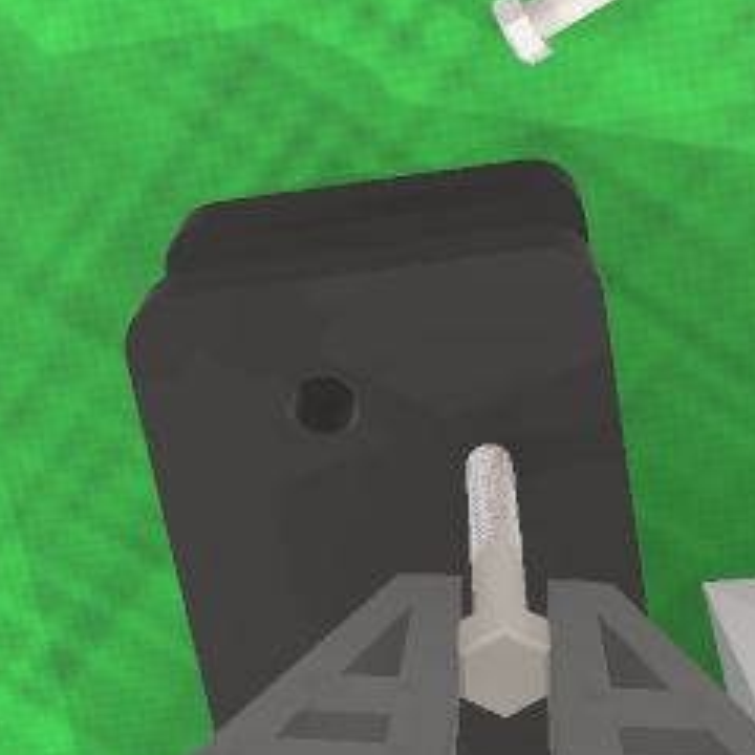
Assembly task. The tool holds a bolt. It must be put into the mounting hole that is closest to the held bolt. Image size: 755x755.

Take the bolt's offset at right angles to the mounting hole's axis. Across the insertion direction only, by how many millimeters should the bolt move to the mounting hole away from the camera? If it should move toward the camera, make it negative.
-4 mm

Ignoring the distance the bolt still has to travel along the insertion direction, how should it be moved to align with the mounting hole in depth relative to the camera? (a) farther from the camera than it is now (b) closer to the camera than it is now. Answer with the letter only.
b

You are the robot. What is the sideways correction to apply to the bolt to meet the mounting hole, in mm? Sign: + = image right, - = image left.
-15 mm

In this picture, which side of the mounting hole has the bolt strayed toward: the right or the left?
It has strayed toward the right.

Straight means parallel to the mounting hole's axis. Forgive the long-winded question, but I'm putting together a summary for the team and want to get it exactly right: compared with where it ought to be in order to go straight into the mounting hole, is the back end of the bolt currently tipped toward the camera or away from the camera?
Toward
